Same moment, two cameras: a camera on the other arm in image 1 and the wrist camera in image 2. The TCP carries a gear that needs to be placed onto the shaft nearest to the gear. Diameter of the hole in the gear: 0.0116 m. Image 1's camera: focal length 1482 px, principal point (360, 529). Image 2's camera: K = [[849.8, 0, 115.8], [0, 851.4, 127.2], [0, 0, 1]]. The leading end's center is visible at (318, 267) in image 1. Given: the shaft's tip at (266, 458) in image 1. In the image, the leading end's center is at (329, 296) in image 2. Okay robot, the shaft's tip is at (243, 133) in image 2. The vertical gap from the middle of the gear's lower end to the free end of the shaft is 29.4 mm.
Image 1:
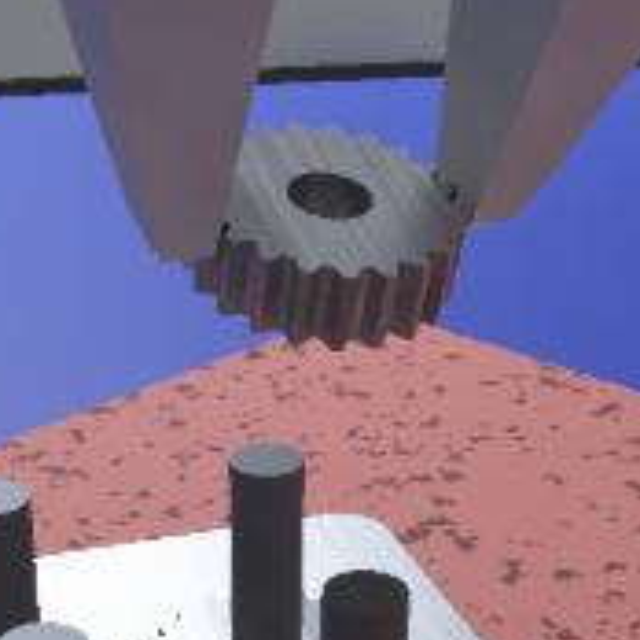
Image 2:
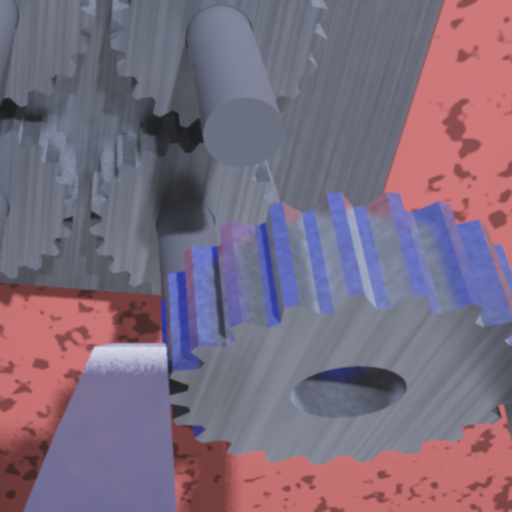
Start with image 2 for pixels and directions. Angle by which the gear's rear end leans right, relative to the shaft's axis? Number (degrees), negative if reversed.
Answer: -5

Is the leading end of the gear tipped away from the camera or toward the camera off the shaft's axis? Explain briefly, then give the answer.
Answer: If it were straight, the gear would be seen about 43° from end-on
It's seen about 59° from end-on
Its rear end leans 59 - 43 = 16° away from the camera, so its leading end points toward the camera
Answer: toward

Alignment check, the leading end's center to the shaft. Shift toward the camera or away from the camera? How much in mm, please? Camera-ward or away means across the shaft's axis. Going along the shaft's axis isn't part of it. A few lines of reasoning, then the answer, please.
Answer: Image 2: leading end at (329, 296), shaft at (243, 133)
Image 1: leading end at (318, 267), shaft at (266, 458)
Let g be the gap along the axis, d the offset away from image 2's camera, and s the offset to the right in image 2
s ≈ 4.6 mm
In image 2 it looks 19.9 mm out along the axis: 0.53 g + 0.85 d - 0.03 s = 19.9
In image 1 it looks 26.1 mm out along the axis: 0.9 g - 0.32 d + 0.29 s = 26.1
Solving: g = 29.4 mm, d = 5.3 mm
Answer: toward, 5.3 mm
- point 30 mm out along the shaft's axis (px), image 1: (266, 260)
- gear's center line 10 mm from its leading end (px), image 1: (328, 203)
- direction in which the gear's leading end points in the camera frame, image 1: [-0.16, 0.72, 0.68]
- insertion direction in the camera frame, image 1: [-0.03, 0.88, 0.47]
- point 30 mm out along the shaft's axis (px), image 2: (278, 275)
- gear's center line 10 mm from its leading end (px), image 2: (345, 381)
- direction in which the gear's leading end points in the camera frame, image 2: [0.00, -0.73, 0.68]
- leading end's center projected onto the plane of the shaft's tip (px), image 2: (284, 155)
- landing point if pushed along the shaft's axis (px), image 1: (314, 461)

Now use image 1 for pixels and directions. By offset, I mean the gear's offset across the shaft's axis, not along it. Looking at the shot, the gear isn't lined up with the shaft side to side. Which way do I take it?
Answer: Left

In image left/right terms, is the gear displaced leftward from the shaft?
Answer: No
